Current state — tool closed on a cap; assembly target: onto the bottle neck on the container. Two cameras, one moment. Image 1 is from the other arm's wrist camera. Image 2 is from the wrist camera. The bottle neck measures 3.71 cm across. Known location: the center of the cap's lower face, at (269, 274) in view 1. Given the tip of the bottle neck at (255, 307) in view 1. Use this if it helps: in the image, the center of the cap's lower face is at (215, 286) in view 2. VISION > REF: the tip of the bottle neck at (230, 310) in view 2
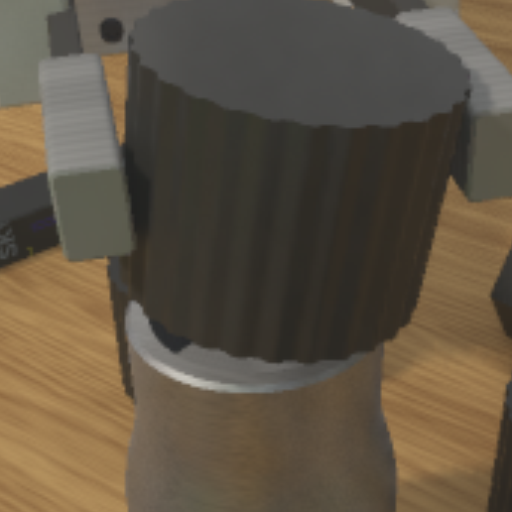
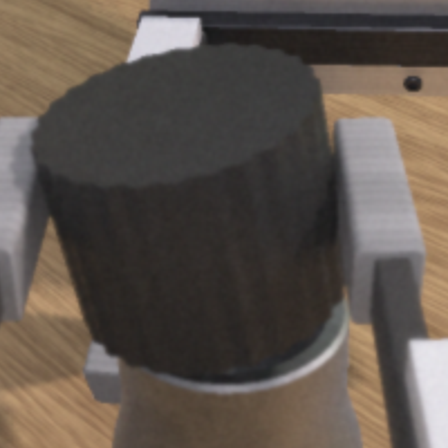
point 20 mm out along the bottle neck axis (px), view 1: (250, 179)
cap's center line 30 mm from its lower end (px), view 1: (300, 63)
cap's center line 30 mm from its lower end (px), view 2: (175, 116)
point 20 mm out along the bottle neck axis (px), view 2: (226, 203)
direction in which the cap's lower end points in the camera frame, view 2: [0.18, 0.91, 0.38]
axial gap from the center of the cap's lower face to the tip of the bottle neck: 5 mm
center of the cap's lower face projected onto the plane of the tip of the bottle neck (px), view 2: (216, 311)
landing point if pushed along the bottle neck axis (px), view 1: (269, 304)
